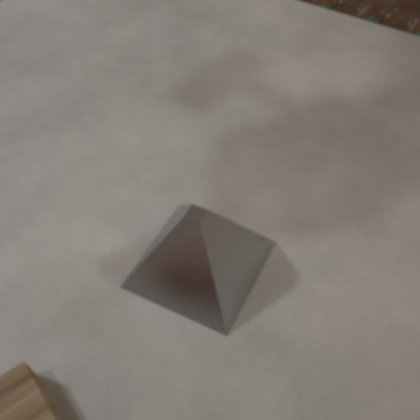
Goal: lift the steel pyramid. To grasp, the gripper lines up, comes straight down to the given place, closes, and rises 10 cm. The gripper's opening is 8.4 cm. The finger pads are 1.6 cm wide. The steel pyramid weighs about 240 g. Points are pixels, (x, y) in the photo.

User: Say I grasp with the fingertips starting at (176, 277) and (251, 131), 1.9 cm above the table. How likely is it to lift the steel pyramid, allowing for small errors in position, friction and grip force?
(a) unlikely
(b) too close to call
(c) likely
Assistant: b
